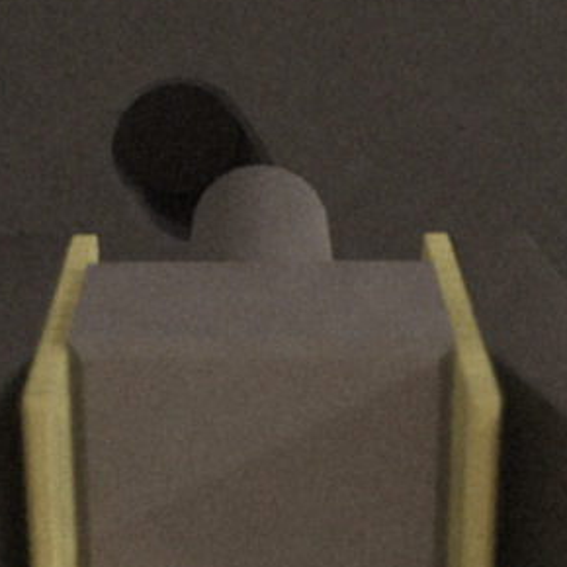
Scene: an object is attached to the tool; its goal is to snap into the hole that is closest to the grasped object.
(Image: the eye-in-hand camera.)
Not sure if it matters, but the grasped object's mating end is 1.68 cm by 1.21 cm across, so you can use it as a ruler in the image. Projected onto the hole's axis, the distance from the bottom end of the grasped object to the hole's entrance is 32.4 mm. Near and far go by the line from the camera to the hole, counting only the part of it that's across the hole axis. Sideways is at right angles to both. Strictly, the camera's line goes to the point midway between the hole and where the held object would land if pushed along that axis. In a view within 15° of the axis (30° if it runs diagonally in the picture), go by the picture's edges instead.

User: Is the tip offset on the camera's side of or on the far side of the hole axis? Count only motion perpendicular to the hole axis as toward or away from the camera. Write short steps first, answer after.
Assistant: Tip at [260, 257], hole at [190, 167]
Gap along the axis ≈ 32.4 mm
Pushed straight in, it lands at [203, 146]
Its miss has a component of 13.4 px towards the camera
Scale that way ≈ 9.14 px/mm
Offset = 13.4 / 9.14 = 1.5 mm
Answer: Camera's side
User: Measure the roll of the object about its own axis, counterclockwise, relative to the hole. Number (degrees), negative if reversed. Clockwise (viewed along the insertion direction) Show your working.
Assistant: Across its tip, its midline runs from [192, 257] to [328, 256]
Matched to the hole, that would run from [203, 292] to [317, 220]
So it's rolled about 33° clockwise
Answer: -33
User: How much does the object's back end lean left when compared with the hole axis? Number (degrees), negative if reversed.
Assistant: 8
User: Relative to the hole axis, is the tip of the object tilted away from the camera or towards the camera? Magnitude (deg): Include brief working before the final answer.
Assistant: Tip at [260, 257]
50 mm back along its center line: [261, 482]
If it were straight, that would be at [398, 524]
The difference has a component of 90.6 px towards the camera
At about 13.09 px/mm, that's 90.6 / 13.09 = 6.9 mm
Its back end leans asin(6.9 / 50) = 8° that way, so its tip points away from the camera
Answer: 8 degrees away
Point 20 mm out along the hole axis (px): [222, 233]
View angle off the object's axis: 17 degrees
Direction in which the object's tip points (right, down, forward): [-0.02, -0.37, 0.93]
